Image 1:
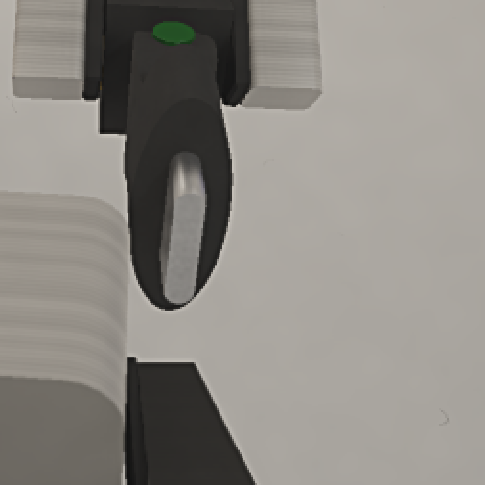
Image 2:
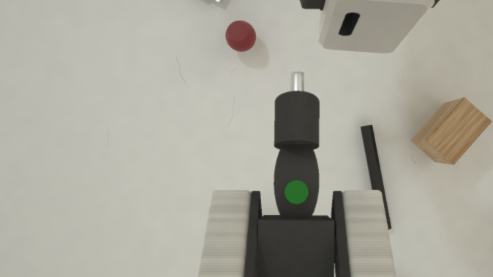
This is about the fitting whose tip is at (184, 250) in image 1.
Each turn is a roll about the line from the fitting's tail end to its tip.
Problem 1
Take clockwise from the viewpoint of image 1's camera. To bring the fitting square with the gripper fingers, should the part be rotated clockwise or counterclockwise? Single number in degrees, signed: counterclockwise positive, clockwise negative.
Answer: 0
